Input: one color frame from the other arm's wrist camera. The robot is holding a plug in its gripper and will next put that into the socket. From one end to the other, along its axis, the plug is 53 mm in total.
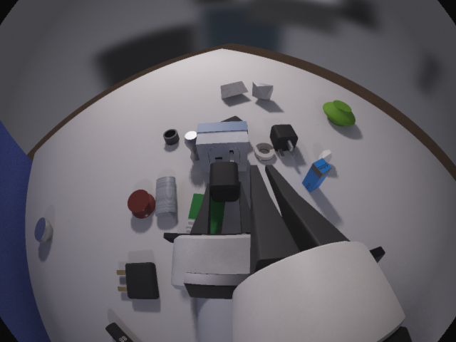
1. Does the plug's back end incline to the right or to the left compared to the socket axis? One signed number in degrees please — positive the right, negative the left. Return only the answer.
0
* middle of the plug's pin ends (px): (224, 159)
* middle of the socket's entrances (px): (224, 158)
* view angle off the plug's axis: 50°
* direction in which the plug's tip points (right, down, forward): [-0.02, -0.80, 0.60]
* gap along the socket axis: 2 mm
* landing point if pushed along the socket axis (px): (224, 158)
